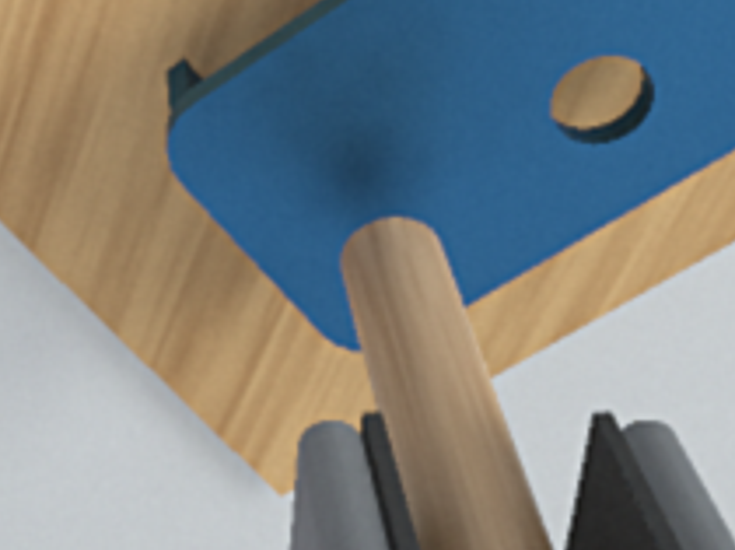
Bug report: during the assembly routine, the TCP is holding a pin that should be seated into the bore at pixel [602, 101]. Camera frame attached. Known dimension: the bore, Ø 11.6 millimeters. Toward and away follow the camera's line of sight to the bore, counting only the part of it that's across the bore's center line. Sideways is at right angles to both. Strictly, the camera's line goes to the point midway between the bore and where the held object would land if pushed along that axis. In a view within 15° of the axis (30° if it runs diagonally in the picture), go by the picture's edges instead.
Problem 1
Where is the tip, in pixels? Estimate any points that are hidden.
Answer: (391, 258)
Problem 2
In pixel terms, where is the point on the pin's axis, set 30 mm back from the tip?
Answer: (459, 477)
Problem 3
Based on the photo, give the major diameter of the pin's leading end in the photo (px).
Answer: 102 px
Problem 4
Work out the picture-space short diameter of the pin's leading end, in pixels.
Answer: 79 px
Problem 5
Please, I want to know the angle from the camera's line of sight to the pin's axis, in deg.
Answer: 41°
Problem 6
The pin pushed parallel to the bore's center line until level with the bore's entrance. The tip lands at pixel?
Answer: (376, 215)
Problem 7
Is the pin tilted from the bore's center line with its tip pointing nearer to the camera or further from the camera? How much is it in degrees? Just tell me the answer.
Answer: nearer, 1°
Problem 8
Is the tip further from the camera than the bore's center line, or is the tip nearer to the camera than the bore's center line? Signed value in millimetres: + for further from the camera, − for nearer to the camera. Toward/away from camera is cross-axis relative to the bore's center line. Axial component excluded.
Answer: 2.2
